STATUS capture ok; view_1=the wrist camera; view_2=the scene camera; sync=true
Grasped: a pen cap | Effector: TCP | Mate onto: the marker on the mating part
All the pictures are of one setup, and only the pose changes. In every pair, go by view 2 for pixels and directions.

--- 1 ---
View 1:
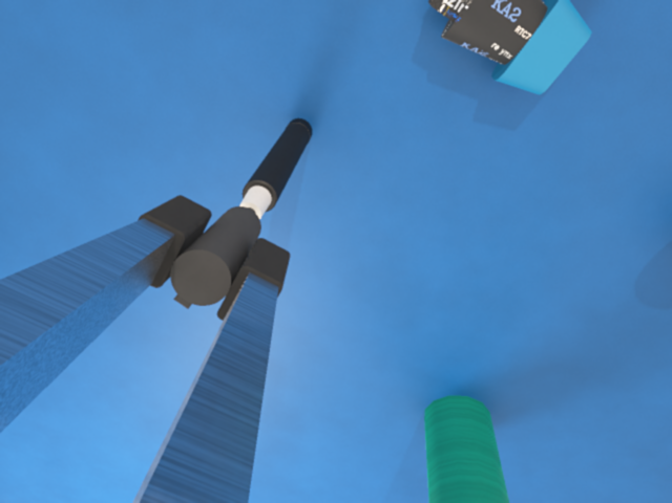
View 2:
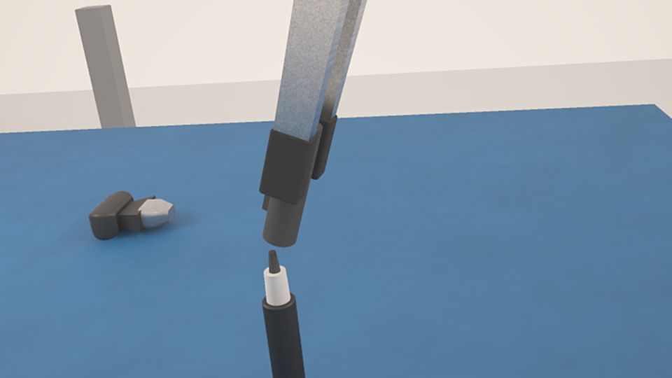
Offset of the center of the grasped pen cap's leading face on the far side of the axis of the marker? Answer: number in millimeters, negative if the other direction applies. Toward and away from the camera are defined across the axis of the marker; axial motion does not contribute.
-2
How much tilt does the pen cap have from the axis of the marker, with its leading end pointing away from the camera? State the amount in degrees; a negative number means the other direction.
+7
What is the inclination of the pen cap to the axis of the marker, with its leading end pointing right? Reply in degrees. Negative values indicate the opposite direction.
-17
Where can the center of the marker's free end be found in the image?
(272, 251)

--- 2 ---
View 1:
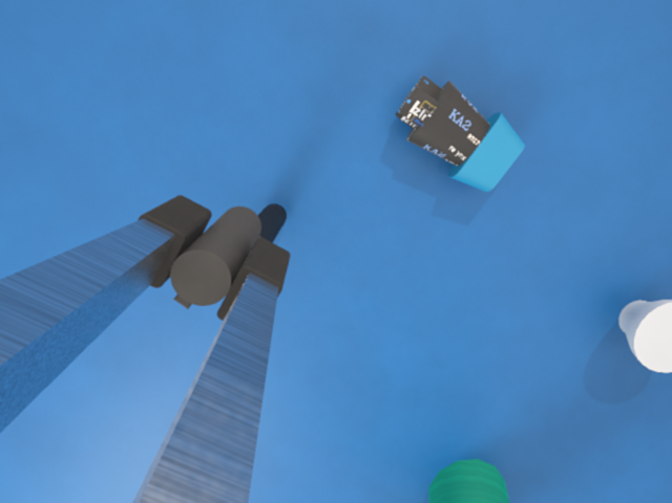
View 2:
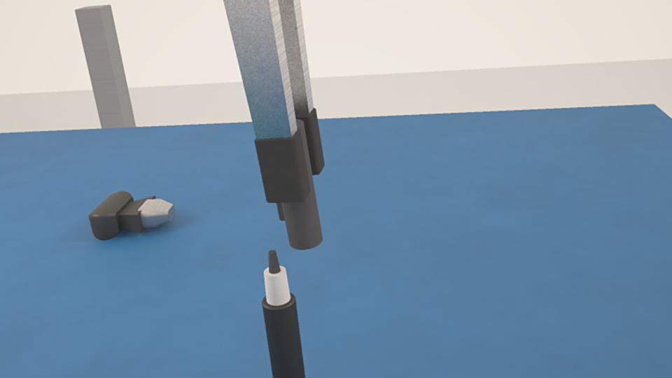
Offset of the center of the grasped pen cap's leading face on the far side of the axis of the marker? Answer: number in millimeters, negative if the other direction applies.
0
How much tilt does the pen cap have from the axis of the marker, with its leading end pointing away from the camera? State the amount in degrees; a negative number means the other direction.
+1
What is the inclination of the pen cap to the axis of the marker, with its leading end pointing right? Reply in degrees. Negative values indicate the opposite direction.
+3
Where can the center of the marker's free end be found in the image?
(272, 251)

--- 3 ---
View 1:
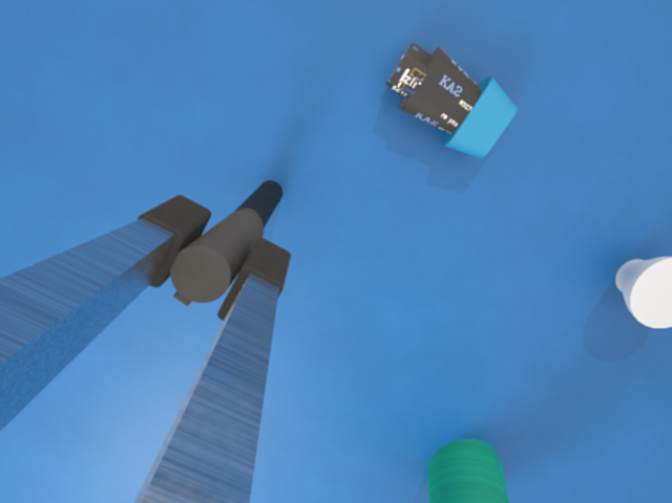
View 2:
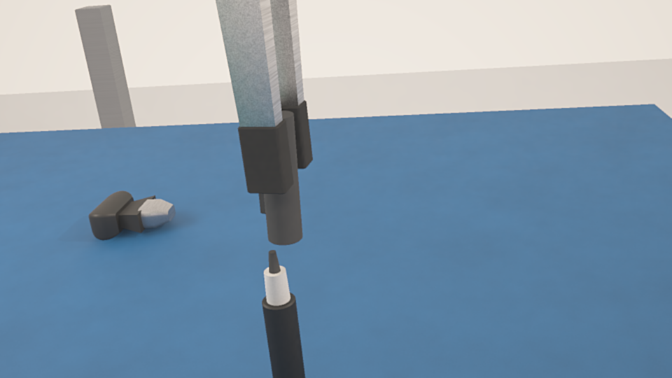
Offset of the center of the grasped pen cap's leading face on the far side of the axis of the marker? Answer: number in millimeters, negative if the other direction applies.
-4
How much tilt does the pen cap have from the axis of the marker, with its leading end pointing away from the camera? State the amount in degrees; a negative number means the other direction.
-1
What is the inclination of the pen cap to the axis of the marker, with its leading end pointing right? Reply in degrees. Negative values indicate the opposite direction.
-2
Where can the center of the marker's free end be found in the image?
(272, 251)

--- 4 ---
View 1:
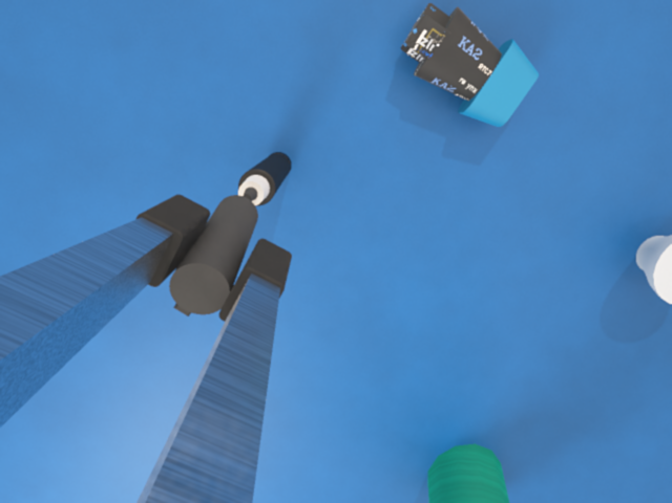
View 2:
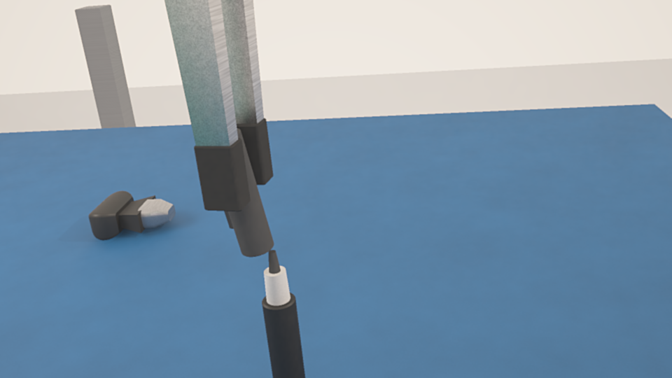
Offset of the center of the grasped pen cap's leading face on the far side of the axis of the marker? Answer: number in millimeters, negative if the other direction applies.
+3
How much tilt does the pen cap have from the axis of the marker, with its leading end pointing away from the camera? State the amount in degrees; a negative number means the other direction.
+1
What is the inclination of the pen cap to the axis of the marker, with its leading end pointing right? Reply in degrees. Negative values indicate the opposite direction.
+8
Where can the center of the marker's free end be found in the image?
(272, 251)
